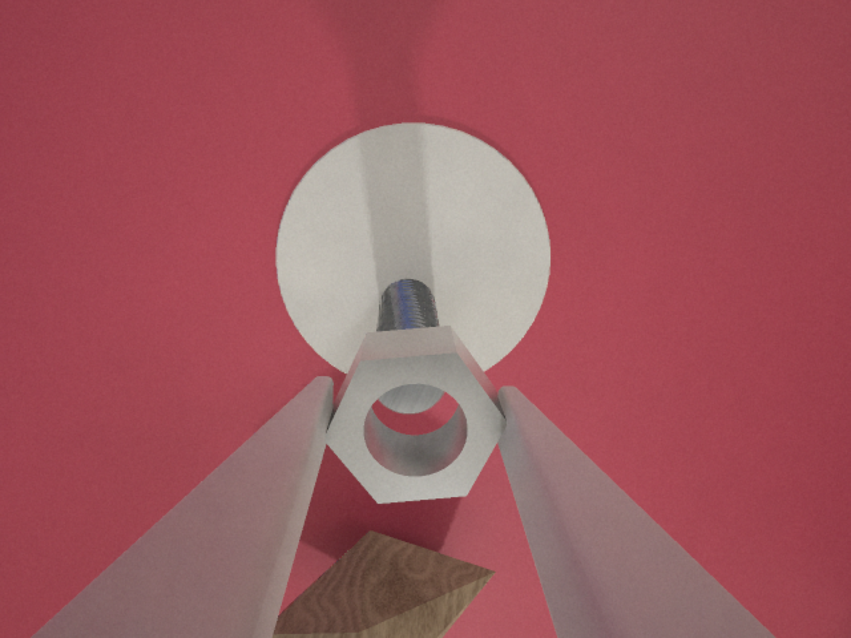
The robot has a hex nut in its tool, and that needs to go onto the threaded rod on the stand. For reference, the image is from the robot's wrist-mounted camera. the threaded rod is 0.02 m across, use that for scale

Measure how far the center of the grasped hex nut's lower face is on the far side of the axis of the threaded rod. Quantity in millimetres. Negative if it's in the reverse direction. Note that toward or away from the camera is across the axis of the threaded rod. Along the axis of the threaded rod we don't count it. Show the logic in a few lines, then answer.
Leading end at (414, 394), threaded rod at (409, 381)
Gap along the axis ≈ 10.7 mm
Pushed straight on, it lands at (413, 374)
Its miss has a component of 6.5 px toward the camera
Scale that way ≈ 3.66 px/mm
Offset = 6.5 / 3.66 = 1.8 mm
Final answer: -1.8

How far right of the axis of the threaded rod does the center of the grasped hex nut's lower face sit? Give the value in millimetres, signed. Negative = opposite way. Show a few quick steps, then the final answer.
Leading end at (414, 394), threaded rod at (409, 381)
Gap along the axis ≈ 10.7 mm
Pushed straight on, it lands at (413, 374)
Its miss has a component of 4.8 px right
Scale that way ≈ 4.04 px/mm
Offset = 4.8 / 4.04 = 1.2 mm
Final answer: 1.2

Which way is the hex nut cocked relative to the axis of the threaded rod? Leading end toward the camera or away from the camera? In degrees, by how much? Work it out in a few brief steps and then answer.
If it were straight, the hex nut would be seen about 28° from end-on
It's seen about 25° from end-on
Its tail end leans 28 - 25 = 3° toward the camera, so its leading end points away from the camera
Final answer: Away, 3°
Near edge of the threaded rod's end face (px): (408, 347)
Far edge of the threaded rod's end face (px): (410, 413)
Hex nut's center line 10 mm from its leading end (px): (415, 415)
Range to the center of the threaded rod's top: 13.7 cm
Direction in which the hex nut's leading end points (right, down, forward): [-0.03, -0.30, 0.95]
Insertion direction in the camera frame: [-0.04, -0.34, 0.94]
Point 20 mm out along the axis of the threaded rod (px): (410, 422)
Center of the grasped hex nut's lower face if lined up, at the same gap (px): (409, 401)
